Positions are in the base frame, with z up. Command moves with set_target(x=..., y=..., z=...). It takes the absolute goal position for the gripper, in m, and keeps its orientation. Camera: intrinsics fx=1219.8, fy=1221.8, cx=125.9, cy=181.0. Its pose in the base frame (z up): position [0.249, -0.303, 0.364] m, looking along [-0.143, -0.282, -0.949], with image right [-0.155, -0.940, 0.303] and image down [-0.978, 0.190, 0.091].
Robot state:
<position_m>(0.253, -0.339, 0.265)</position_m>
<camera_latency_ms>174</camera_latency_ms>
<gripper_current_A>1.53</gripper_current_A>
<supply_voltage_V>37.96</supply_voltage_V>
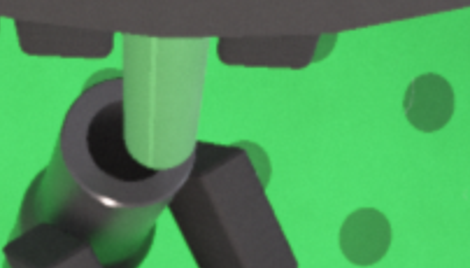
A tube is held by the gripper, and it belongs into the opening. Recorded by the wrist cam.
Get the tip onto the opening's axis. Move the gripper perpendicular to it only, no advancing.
set_target(x=0.256, y=-0.338, z=0.264)

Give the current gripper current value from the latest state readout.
1.53 A
